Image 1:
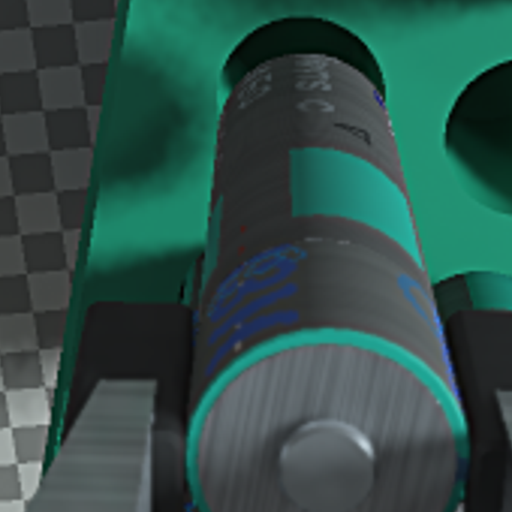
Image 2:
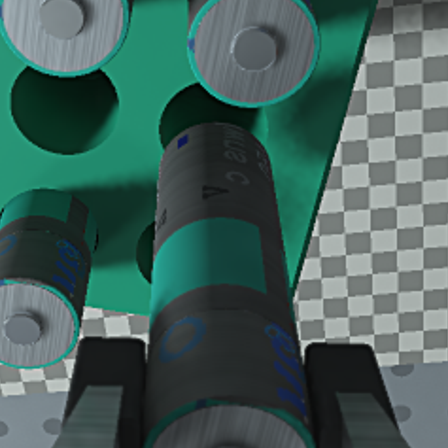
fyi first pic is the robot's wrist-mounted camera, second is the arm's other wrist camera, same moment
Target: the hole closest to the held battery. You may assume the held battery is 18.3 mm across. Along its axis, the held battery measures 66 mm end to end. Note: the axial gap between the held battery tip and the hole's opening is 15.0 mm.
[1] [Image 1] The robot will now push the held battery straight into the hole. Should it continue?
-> Yes. It's lined up and straight, so push it straight in.
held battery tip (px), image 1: [304, 136]
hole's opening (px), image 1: [301, 97]
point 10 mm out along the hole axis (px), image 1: [303, 125]
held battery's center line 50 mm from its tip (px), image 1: [319, 355]
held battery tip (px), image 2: [214, 172]
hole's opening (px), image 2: [213, 130]
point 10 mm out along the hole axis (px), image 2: [214, 156]
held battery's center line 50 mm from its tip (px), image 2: [224, 372]
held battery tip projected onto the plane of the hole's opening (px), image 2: [213, 132]
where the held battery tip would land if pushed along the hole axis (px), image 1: [301, 94]
